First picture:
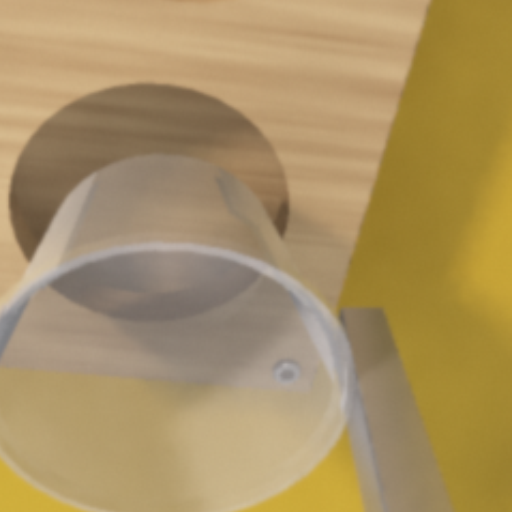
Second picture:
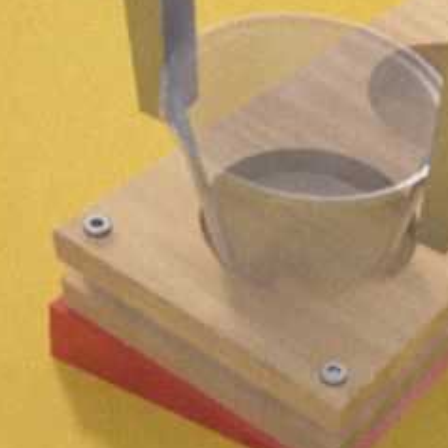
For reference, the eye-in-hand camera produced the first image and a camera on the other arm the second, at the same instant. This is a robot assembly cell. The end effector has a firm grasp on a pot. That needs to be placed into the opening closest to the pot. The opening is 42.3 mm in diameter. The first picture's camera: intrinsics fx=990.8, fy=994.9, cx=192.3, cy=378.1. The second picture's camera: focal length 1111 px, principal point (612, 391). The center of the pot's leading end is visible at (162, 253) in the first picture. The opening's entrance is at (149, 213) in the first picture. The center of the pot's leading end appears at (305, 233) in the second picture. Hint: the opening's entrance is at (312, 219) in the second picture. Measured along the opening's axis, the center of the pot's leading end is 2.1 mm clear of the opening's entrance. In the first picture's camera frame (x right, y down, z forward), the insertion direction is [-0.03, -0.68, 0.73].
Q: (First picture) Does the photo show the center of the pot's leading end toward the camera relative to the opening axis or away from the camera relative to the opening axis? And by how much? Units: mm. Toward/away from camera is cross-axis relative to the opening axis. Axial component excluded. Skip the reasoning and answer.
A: away, 5.8 mm
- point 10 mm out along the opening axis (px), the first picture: (149, 253)
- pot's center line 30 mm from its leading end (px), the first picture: (164, 388)
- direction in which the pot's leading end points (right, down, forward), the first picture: [-0.03, -0.68, 0.73]
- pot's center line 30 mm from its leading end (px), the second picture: (312, 110)
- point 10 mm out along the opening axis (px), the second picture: (314, 182)
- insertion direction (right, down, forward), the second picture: [-0.25, 0.60, 0.76]
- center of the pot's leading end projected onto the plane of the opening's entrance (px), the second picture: (304, 240)
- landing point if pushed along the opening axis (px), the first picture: (162, 245)
